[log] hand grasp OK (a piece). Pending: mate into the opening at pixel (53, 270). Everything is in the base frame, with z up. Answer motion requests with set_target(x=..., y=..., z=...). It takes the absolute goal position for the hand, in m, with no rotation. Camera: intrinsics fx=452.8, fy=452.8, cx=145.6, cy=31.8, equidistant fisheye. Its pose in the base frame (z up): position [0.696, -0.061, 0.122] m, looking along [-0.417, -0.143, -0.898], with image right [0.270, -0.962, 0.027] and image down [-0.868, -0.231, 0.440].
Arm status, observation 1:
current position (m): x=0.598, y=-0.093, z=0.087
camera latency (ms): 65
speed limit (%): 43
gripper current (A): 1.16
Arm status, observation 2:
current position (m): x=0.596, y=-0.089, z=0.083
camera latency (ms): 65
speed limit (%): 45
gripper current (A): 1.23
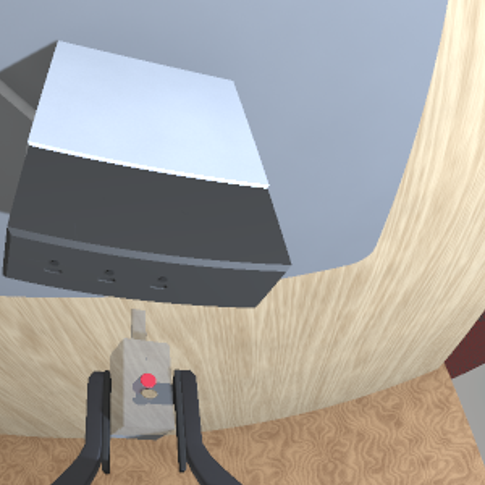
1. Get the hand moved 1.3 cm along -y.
set_target(x=0.596, y=-0.102, z=0.083)
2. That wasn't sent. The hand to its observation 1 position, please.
set_target(x=0.598, y=-0.093, z=0.087)
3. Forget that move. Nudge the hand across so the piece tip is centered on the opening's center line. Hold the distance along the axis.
set_target(x=0.602, y=-0.066, z=0.083)
